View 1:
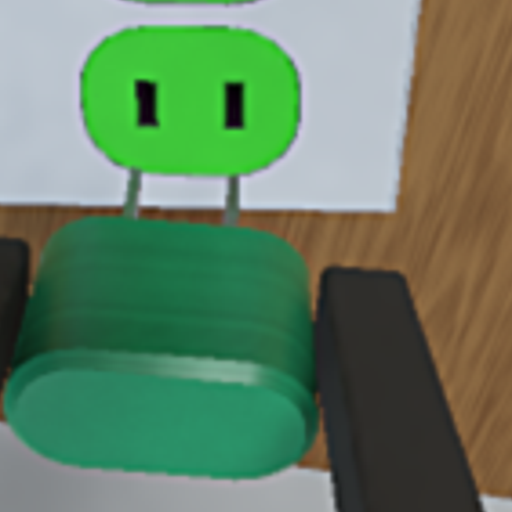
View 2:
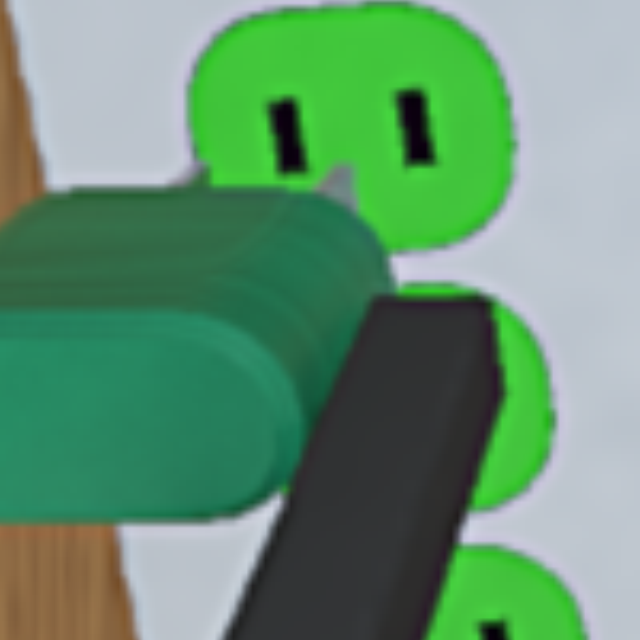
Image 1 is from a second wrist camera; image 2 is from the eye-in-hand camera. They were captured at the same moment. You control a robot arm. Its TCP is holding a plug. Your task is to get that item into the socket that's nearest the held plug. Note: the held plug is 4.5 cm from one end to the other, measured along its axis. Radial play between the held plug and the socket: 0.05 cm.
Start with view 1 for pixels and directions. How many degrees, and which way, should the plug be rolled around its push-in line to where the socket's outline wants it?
5° counterclockwise.

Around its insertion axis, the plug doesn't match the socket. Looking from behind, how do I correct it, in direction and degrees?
Counter-clockwise by 5°

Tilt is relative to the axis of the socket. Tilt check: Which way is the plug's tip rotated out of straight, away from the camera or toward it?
The tip is rotated 4° away from the camera.

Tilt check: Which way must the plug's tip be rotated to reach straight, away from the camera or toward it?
The tip must be rotated 4° toward the camera.
